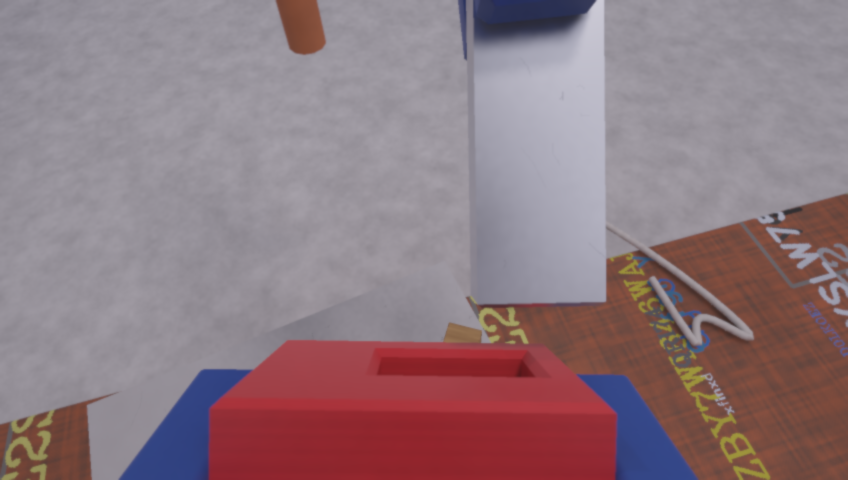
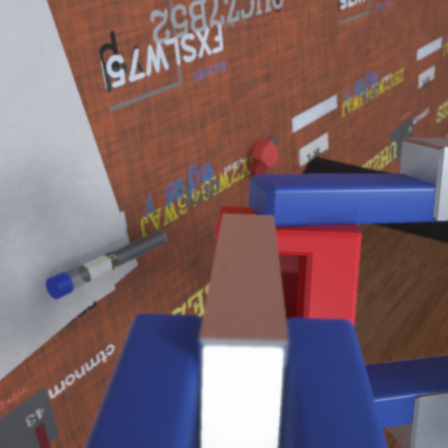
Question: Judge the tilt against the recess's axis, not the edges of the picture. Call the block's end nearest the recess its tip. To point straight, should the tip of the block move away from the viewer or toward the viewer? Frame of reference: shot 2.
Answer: away
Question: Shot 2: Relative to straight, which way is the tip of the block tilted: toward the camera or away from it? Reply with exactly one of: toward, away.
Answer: toward
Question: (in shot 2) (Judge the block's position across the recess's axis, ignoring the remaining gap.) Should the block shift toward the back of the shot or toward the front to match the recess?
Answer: Toward the back
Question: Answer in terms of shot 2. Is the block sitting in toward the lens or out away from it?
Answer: in
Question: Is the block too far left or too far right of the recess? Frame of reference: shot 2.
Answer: left
